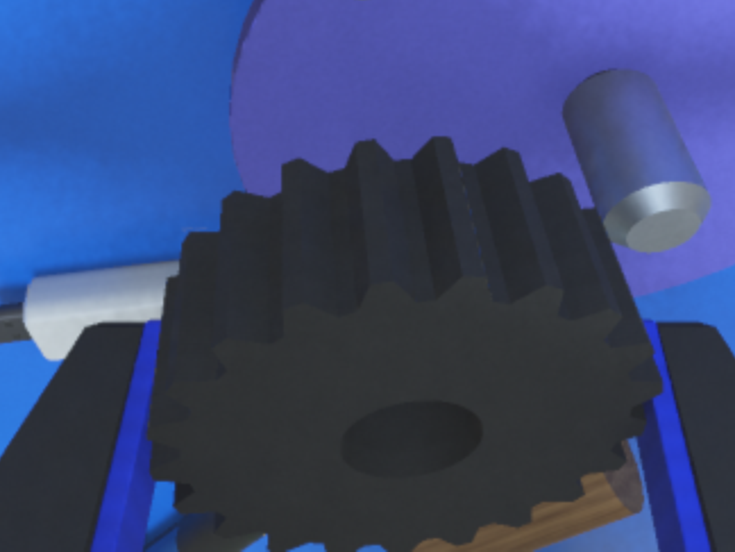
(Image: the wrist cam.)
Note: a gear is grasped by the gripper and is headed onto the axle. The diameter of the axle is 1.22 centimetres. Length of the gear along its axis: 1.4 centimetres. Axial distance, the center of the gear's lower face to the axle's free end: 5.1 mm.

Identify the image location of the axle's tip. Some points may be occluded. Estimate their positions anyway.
(663, 231)
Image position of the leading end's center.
(393, 298)
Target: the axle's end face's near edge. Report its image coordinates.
(662, 211)
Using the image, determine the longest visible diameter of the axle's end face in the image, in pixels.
77 px
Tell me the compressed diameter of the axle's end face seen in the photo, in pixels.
39 px
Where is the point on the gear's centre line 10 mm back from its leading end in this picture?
(405, 393)
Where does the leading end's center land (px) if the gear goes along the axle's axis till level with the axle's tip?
(387, 254)
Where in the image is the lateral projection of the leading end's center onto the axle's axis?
(681, 273)
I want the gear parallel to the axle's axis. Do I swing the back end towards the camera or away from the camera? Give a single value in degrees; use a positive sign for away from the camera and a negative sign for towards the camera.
6
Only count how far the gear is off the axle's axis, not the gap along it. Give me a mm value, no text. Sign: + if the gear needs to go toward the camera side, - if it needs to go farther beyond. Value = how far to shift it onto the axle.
-9.3
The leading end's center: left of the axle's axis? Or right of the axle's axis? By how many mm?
left, 28.8 mm
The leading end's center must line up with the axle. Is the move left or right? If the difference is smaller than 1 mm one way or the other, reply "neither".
right
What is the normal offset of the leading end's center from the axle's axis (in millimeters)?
30.2 mm
